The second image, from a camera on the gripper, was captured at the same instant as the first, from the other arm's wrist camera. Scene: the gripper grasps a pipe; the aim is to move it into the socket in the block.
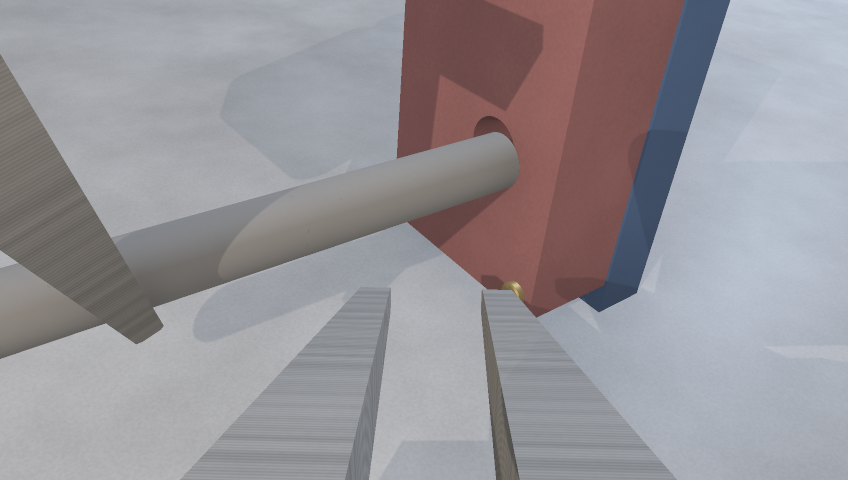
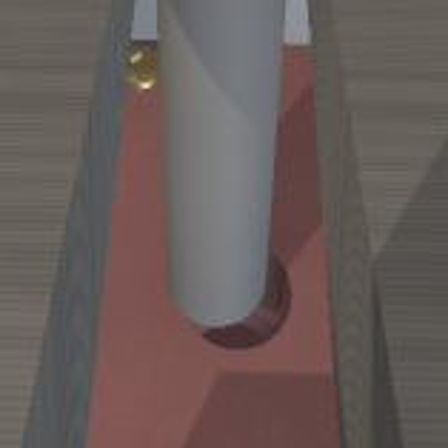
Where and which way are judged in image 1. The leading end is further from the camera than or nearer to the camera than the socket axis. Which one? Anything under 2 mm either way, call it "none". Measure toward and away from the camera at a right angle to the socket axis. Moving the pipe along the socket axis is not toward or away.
none
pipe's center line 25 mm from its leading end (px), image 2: (217, 181)
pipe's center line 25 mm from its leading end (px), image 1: (412, 187)
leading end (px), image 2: (216, 275)
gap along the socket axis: 0.2 mm
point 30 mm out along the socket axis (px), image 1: (387, 177)

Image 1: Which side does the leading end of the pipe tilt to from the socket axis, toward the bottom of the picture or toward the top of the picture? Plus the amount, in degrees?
0 degrees
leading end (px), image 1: (499, 160)
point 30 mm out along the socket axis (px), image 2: (241, 178)
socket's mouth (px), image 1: (493, 147)
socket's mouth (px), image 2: (236, 293)
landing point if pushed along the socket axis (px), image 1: (499, 160)
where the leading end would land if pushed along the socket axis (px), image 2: (216, 276)
